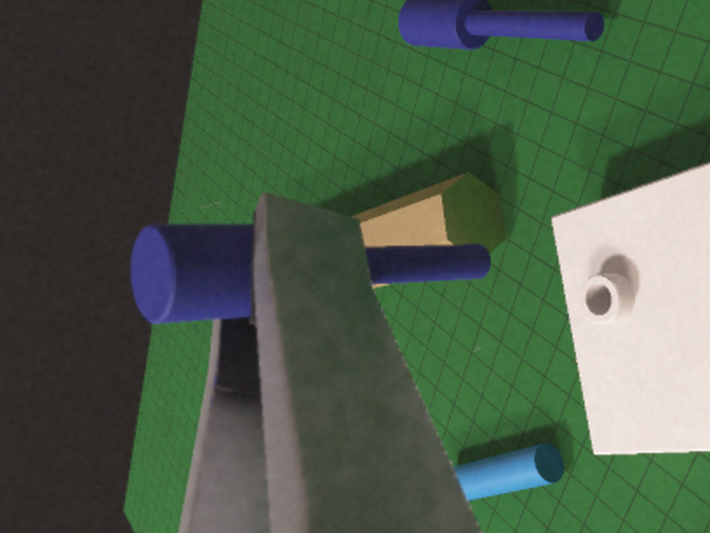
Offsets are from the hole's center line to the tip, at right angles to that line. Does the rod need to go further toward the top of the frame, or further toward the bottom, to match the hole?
Further toward the bottom
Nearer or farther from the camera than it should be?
nearer
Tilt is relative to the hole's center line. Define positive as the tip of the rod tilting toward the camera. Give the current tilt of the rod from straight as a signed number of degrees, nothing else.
-4
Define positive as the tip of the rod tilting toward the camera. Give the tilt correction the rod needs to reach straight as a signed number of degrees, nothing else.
4
